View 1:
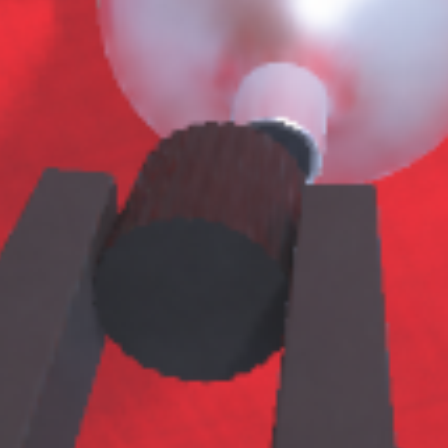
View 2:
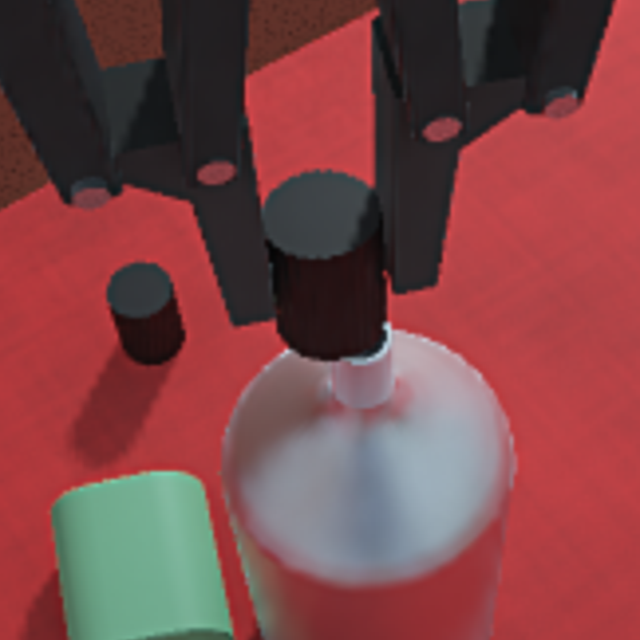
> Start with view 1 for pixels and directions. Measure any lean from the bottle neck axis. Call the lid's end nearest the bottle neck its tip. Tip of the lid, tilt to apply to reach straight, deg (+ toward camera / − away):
6°
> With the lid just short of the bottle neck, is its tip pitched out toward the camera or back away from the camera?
Back away from the camera
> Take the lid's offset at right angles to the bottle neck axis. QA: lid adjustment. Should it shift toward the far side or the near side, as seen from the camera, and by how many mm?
Near side, 1.3 mm
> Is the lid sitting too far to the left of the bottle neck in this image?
Yes
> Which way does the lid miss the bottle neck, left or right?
left
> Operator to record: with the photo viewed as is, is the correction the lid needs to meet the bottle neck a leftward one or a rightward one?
Rightward
